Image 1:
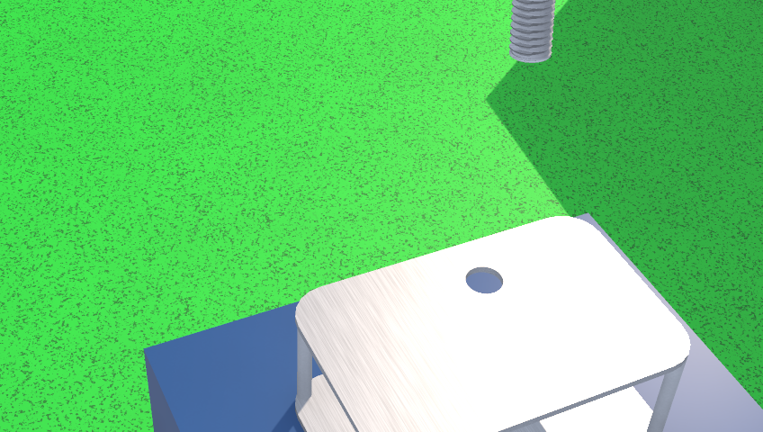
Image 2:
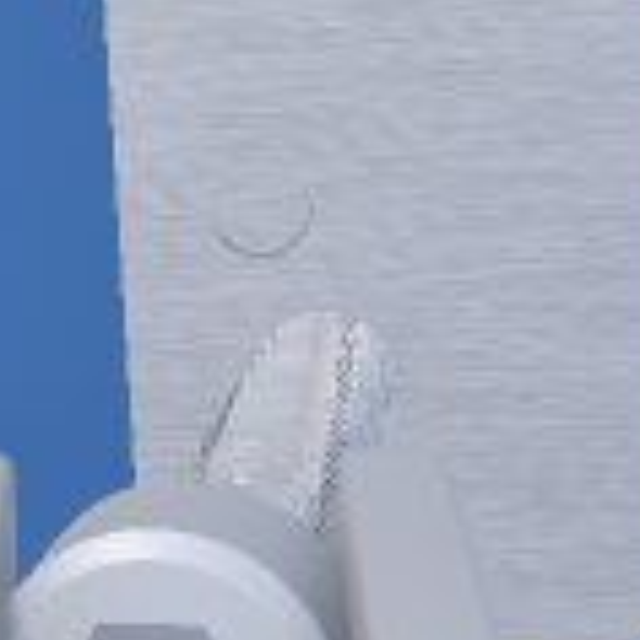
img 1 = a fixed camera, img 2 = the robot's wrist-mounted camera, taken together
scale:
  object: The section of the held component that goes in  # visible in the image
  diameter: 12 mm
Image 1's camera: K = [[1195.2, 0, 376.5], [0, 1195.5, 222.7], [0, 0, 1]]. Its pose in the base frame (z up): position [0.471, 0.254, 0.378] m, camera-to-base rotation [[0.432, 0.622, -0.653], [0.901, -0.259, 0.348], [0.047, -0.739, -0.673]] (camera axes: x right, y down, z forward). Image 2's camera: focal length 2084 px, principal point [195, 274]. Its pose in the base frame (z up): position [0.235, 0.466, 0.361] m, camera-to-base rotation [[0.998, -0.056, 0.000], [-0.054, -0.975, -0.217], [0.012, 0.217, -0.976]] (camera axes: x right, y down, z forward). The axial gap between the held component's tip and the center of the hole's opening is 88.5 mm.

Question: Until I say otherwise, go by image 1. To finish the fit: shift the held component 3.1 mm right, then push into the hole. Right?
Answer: Not yet. That move goes the wrong way. Tilt the held component's tail end 5 deg right and 10 deg towards the camera, pivoting on its tip. Shift the held component 3.1 mm left. Then push it straight in.
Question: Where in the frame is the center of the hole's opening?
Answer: [484, 280]
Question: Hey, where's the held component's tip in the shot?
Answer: [530, 54]
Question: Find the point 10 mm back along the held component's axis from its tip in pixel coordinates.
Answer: [532, 20]
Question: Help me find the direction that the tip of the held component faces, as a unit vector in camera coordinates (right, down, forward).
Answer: [0.00, 0.85, 0.52]
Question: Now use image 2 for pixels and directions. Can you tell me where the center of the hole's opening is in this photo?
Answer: [261, 210]
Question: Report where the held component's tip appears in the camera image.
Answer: [327, 376]
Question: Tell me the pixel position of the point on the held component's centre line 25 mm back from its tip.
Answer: [286, 457]
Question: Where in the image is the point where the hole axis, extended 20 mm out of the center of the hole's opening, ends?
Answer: [269, 242]
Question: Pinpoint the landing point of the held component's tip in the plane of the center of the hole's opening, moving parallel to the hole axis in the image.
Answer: [275, 190]
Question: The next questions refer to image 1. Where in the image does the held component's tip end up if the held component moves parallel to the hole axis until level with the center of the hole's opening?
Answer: [493, 281]
